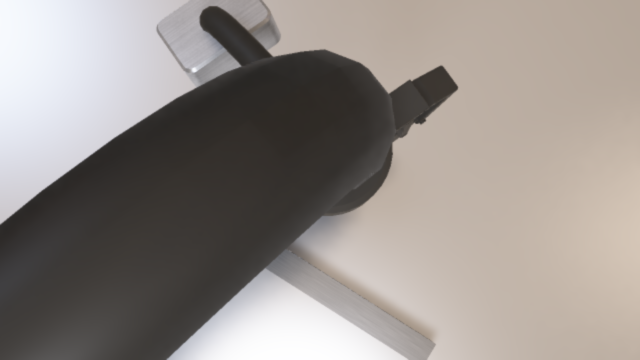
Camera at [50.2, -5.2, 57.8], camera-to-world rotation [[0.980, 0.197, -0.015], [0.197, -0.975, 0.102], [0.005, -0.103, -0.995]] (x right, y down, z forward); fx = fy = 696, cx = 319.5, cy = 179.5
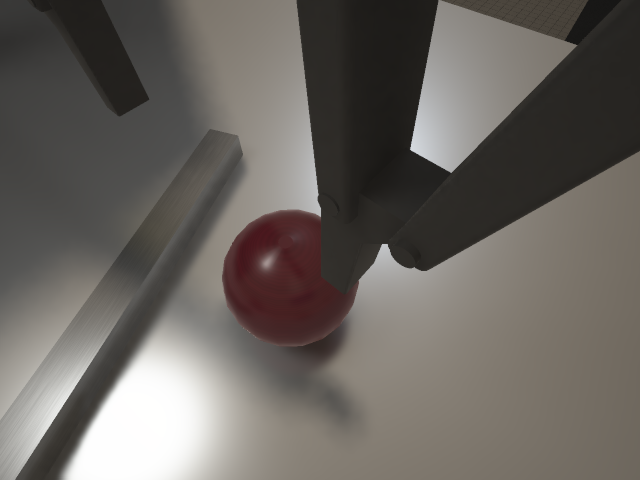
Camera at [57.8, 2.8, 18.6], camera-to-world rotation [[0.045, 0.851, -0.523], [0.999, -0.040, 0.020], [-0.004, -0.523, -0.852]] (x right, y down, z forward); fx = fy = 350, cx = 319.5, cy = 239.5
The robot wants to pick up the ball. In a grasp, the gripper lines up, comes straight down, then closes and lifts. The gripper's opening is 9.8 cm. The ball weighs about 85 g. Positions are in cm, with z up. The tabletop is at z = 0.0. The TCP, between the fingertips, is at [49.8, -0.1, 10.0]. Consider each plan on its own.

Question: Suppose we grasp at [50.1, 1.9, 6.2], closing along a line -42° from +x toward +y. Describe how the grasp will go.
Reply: It slips out of the fingers as they lift.

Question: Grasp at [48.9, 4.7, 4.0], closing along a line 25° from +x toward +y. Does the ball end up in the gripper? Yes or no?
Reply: No

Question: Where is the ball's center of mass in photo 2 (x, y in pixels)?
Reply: [291, 276]

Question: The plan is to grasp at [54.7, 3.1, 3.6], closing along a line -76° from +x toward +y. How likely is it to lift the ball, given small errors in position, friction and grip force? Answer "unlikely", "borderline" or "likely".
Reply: unlikely

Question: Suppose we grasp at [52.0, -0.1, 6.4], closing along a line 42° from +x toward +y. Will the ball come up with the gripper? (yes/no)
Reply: no

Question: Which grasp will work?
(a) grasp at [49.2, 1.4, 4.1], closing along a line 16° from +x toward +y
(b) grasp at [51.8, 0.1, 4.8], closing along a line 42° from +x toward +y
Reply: (a)

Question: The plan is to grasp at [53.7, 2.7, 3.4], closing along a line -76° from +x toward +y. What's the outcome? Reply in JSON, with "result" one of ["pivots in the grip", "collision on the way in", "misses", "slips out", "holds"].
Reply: {"result": "slips out"}

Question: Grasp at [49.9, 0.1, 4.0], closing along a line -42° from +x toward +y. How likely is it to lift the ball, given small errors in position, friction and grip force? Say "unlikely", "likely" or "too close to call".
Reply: too close to call

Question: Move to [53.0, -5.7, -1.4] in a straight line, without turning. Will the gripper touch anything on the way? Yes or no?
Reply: Yes

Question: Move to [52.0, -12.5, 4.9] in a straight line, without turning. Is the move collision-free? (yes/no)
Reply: yes
